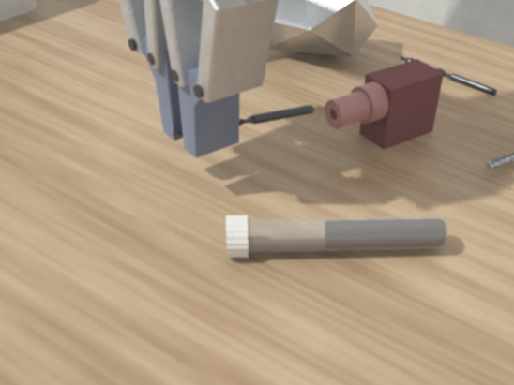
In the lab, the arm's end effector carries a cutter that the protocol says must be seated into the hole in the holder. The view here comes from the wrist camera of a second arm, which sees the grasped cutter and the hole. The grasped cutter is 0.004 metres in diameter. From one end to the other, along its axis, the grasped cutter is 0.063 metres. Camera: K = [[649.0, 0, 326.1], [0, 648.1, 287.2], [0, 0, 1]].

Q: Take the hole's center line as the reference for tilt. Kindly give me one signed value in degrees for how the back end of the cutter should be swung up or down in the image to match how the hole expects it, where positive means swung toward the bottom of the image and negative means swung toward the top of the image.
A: +7°
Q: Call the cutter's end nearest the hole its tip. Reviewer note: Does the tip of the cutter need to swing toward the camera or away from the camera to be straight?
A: The tip needs to swing 10° away from the camera.
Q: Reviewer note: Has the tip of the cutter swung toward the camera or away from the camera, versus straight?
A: The tip has swung 10° toward the camera.
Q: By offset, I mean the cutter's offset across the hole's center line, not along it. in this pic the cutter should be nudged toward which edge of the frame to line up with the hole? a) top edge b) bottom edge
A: b
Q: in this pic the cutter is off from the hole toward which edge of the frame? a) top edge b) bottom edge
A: a
